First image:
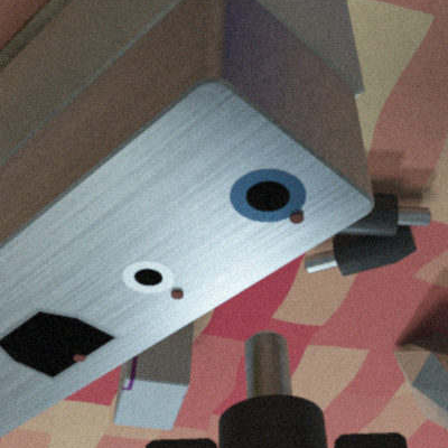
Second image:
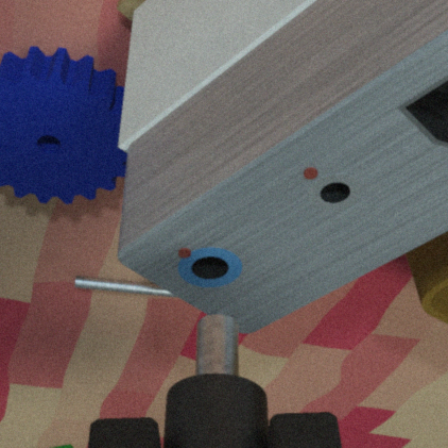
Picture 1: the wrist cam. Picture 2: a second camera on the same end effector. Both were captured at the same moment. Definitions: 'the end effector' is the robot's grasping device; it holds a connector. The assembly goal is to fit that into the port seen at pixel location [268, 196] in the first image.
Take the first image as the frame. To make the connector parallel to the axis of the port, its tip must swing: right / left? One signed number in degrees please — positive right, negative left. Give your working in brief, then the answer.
Tip at (265, 339)
10 mm back along its center line: (270, 413)
If it were straight, that would be at (267, 413)
The difference has a component of 3.6 px right
At about 8.51 px/mm, that's 3.6 / 8.51 = 0.4 mm
Its tail end leans asin(0.4 / 10) = 2° that way, so its tip points left
So: 2
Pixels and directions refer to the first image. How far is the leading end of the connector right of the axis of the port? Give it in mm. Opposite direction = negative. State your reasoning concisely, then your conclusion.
Tip at (265, 339), port at (268, 196)
Gap along the axis ≈ 16.0 mm
Pushed straight in, it lands at (263, 242)
Its miss has a component of 5.2 px left
Scale that way ≈ 7.11 px/mm
Offset = 5.2 / 7.11 = 0.7 mm
So: -0.7
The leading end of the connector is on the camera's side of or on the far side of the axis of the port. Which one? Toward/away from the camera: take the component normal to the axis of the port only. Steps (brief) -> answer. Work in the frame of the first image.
The first image: tip at (265, 339), port at (268, 196)
The second image: tip at (217, 320), port at (210, 268)
Let g be the gap along the axis, d the offset away from the first image's camera, and s the offset to the right in the first image
s ≈ -0.7 mm
In the first image it looks 18.2 mm out along the axis: 0.72 g + 0.69 d = 18.2
In the second image it looks 7.0 mm out along the axis: 0.8 g - 0.6 d - 0.01 s = 7.0
Solving: g = 16.0 mm, d = 9.7 mm
So: Far side
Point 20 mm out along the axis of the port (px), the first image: (271, 322)
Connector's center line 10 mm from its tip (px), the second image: (216, 391)
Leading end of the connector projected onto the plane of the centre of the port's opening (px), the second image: (214, 229)
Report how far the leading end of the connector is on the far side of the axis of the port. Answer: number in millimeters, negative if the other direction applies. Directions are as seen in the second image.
-9.6
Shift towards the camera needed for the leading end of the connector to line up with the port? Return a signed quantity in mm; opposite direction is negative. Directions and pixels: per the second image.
-9.6
